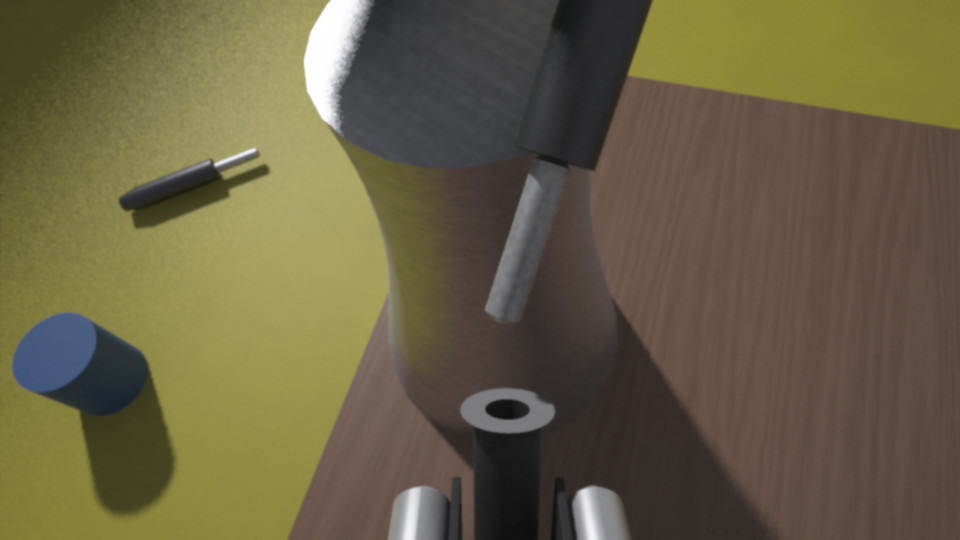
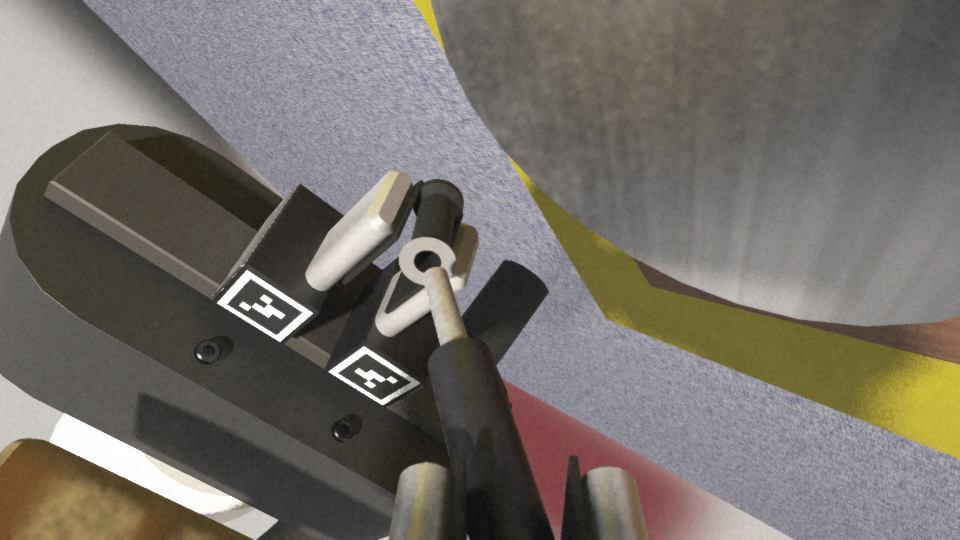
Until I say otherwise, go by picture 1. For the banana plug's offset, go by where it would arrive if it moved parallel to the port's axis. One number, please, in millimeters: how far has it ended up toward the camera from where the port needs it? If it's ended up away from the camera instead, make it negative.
-3.9 mm
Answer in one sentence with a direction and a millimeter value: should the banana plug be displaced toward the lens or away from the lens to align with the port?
It should be displaced 3.9 mm toward the lens.
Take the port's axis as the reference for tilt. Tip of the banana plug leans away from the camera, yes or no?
No
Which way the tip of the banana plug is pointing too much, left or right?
It points too much to the left.
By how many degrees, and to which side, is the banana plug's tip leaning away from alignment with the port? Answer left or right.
17 degrees, left
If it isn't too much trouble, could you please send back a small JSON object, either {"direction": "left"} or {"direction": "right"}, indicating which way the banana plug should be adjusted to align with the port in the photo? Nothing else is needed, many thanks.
{"direction": "right"}
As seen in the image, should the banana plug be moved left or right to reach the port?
Right
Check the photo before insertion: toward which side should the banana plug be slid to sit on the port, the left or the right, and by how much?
The right, 0.7 mm
